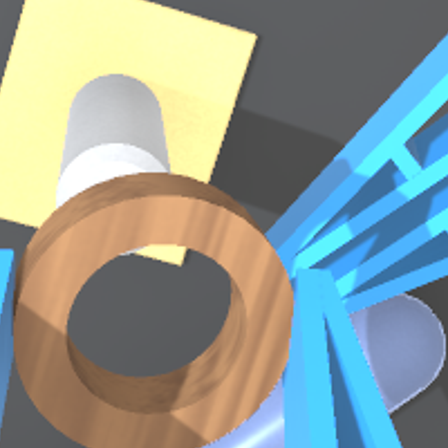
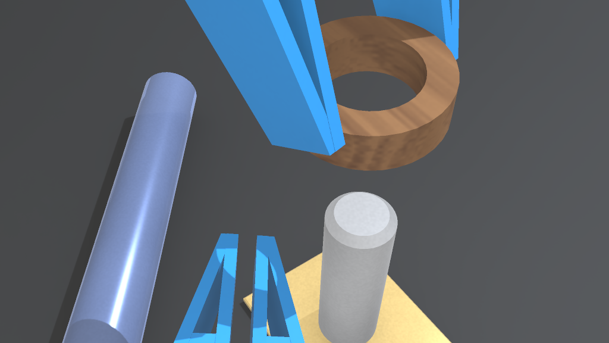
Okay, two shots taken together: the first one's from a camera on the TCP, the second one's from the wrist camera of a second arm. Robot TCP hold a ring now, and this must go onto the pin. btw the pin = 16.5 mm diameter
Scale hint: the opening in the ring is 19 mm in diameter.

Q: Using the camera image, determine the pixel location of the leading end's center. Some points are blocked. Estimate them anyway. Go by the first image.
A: (147, 298)

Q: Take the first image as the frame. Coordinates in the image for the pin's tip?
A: (115, 204)

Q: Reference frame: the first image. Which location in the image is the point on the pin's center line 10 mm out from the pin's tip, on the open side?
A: (115, 229)

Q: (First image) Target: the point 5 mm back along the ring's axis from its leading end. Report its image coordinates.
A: (153, 316)

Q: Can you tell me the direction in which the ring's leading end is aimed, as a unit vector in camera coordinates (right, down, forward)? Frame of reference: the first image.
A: [-0.22, -0.25, 0.94]

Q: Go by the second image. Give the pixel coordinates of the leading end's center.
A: (367, 107)

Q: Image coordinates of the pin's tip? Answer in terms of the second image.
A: (361, 213)

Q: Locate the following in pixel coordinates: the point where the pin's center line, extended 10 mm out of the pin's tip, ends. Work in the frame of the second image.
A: (365, 183)

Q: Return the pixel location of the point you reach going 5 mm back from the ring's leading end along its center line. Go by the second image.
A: (368, 86)

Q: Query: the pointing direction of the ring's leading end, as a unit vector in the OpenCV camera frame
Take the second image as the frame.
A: [0.04, 0.62, 0.78]

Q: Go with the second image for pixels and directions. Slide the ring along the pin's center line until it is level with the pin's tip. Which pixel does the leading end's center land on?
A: (353, 223)

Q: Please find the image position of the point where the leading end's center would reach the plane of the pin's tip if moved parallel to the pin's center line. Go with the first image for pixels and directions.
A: (141, 203)

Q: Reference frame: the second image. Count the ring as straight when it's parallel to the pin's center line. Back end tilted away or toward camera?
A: toward
